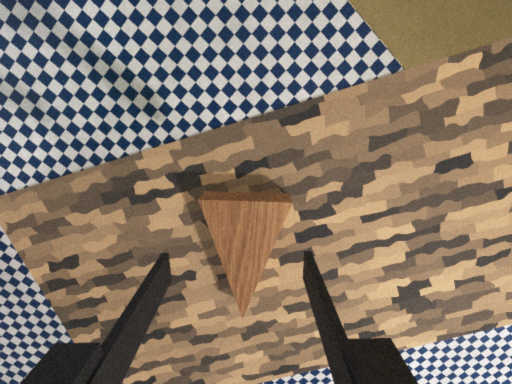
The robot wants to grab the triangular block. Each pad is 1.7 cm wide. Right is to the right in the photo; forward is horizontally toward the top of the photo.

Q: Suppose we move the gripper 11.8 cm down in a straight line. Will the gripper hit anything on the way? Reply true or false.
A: true
